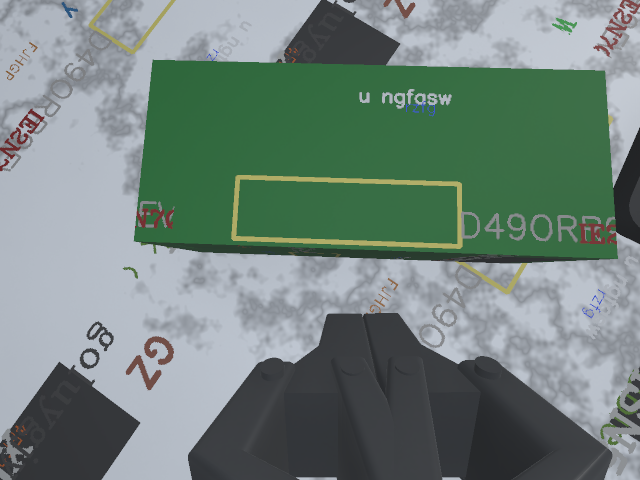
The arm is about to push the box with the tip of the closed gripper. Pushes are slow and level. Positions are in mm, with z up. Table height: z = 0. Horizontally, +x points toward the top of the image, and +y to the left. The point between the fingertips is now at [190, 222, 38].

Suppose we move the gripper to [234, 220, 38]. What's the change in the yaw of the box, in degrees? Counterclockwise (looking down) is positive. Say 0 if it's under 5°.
0

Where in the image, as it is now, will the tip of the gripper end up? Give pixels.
[365, 192]

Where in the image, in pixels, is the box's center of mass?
[363, 179]
